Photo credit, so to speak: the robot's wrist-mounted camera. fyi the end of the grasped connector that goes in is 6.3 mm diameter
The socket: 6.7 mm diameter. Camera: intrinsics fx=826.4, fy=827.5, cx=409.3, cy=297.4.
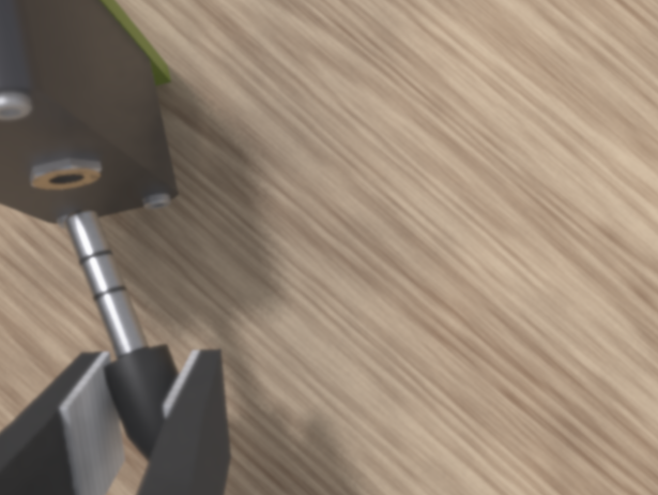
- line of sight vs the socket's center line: 73 deg
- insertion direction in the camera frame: [-0.23, -0.97, 0.08]
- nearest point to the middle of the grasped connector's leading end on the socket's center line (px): (74, 217)
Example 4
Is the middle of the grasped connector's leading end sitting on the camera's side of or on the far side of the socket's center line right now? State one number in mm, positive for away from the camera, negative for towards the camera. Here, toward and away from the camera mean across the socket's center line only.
-1.9
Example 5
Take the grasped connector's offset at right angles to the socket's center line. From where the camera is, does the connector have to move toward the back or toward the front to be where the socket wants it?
back
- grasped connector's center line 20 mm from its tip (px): (115, 309)
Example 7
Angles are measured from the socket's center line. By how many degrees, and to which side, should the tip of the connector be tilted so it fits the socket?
9° to the right
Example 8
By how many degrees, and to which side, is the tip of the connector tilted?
9° to the left
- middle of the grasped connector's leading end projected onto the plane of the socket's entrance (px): (70, 175)
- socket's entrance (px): (66, 179)
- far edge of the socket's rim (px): (67, 183)
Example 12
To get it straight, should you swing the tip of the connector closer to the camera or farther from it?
closer
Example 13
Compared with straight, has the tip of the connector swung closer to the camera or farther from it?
farther
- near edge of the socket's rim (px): (65, 174)
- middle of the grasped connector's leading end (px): (78, 214)
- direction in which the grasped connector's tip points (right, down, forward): [-0.39, -0.92, 0.08]
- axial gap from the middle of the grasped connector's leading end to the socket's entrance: 7.8 mm
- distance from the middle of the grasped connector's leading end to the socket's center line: 2.1 mm
